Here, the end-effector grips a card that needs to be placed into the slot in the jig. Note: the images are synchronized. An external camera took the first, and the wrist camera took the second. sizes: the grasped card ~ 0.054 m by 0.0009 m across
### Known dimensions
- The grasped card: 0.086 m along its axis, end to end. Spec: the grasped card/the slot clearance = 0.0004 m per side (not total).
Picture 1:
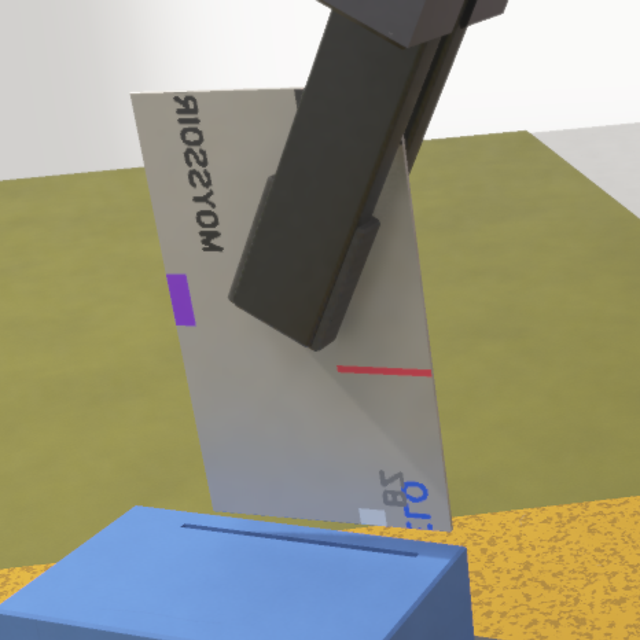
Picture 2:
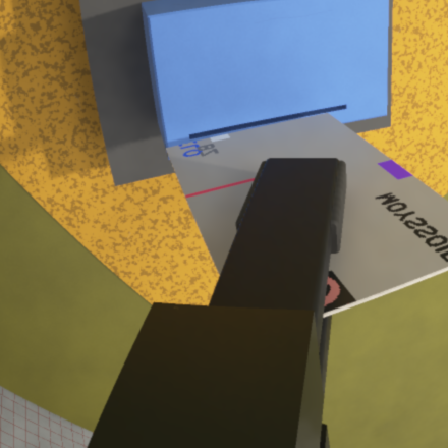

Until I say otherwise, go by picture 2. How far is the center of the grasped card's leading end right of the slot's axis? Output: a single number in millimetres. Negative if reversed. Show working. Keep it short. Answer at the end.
Tip at [249, 130], slot at [271, 120]
Gap along the axis ≈ 5.7 mm
Pushed straight in, it lands at [245, 124]
Its miss has a component of 26.1 px left
Scale that way ≈ 2.98 px/mm
Offset = 26.1 / 2.98 = 8.8 mm
Answer: -8.8
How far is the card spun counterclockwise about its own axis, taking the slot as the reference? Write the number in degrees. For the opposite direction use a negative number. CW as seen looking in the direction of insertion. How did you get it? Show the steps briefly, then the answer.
Across its tip, its midline runs from [170, 148] to [323, 114]
Matched to the slot, that would run from [170, 147] to [323, 114]
So it's rolled about 0°
Answer: 0
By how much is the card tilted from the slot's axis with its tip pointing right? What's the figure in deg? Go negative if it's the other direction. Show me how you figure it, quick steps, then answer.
Tip at [249, 130]
50 mm back along its center line: [312, 201]
If it were straight, that would be at [306, 204]
The difference has a component of 6.7 px right
At about 4.13 px/mm, that's 6.7 / 4.13 = 1.6 mm
Its tail end leans asin(1.6 / 50) = 2° that way, so its tip points left
Answer: -2
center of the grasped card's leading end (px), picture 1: [329, 520]
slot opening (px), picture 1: [296, 539]
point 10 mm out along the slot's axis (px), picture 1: [290, 496]
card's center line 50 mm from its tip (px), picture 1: [290, 282]
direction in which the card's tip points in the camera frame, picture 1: [0.08, 0.92, 0.38]
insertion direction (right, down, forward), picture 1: [0.05, 0.92, 0.39]
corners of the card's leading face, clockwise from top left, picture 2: [170, 146], [323, 113], [323, 115], [170, 149]
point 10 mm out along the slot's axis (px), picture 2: [280, 131]
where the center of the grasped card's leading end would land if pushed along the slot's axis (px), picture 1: [332, 546]
